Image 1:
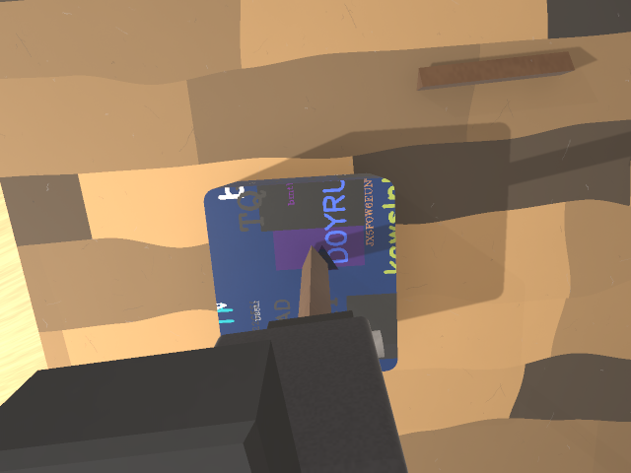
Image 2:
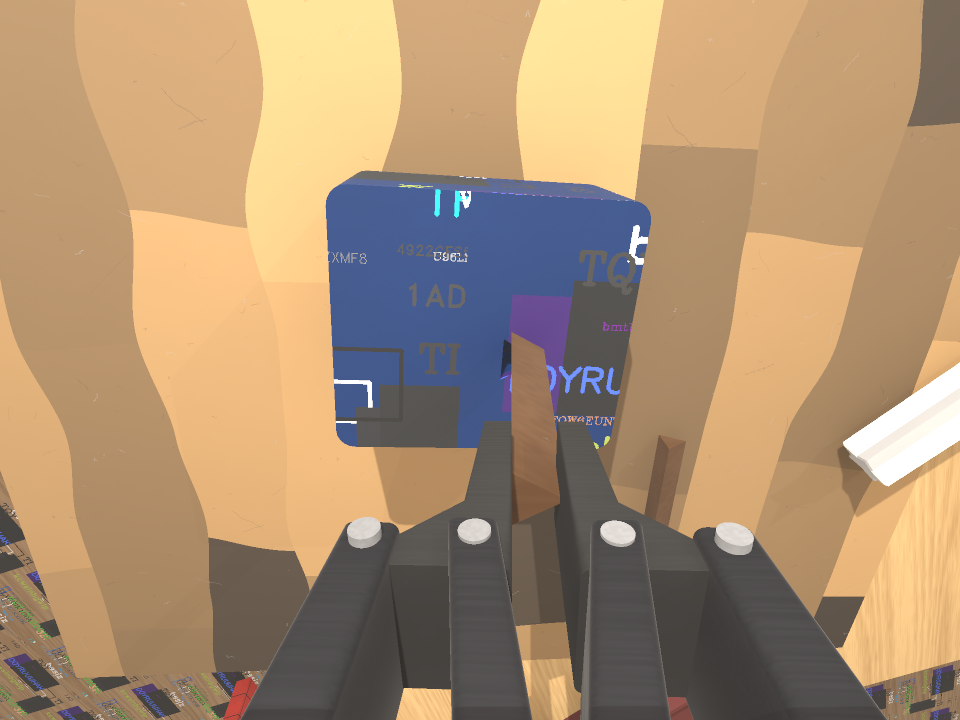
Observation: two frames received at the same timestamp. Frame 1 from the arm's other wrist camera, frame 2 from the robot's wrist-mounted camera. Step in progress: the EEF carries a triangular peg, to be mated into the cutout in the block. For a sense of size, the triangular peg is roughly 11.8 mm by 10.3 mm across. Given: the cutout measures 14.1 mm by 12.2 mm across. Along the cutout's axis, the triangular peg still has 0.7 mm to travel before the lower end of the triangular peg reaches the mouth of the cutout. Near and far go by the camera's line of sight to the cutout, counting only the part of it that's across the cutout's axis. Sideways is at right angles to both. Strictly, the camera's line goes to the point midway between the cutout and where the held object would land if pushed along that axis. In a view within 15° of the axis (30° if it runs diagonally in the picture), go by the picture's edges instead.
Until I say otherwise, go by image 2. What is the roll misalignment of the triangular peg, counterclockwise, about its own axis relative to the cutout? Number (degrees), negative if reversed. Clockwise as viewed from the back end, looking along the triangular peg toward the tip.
5

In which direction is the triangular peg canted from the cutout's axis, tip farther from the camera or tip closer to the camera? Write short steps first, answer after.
Tip at [522, 349]
50 mm back along its center line: [526, 428]
If it were straight, that would be at [554, 431]
The difference has a component of 10.8 px closer to the camera
At about 3.67 px/mm, that's 10.8 / 3.67 = 2.9 mm
Its back end leans asin(2.9 / 50) = 3° that way, so its tip points farther from the camera
Answer: Farther

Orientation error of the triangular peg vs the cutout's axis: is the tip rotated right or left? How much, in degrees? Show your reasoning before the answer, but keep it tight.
Tip at [522, 349]
50 mm back along its center line: [526, 428]
If it were straight, that would be at [554, 431]
The difference has a component of 25.6 px left
At about 4.32 px/mm, that's 25.6 / 4.32 = 5.9 mm
Its back end leans asin(5.9 / 50) = 7° that way, so its tip points right
Answer: Right, 7°

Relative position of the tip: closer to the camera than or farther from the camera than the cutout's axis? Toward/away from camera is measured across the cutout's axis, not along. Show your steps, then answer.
Image 2: tip at [522, 349], cutout at [514, 360]
Image 1: tip at [313, 258], cutout at [323, 262]
Let g be the gap along the axis, d the offset away from image 2's camera, and s the offset to the right in image 2
s ≈ 3.5 mm
In image 2 it looks -2.4 mm out along the axis: 0.42 g + 0.91 d - 0.02 s = -2.4
In image 1 it looks -1.7 mm out along the axis: 0.28 g - 0.39 d - 0.88 s = -1.7
Solving: g = 0.8 mm, d = -2.9 mm
Answer: Closer
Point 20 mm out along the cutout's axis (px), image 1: [323, 275]
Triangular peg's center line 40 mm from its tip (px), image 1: [313, 303]
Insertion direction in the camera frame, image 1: [0.00, -0.21, 0.98]
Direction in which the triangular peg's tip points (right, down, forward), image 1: [0.00, -0.34, 0.94]
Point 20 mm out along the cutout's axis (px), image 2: [524, 388]
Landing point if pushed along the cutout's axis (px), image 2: [522, 348]
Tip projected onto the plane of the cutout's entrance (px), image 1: [313, 258]

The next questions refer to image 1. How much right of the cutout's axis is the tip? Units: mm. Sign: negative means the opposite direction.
-4.2

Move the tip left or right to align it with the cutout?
Right

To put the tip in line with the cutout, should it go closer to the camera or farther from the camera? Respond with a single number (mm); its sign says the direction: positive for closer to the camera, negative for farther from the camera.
-1.8

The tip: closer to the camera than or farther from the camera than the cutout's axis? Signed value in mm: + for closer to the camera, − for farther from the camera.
1.8
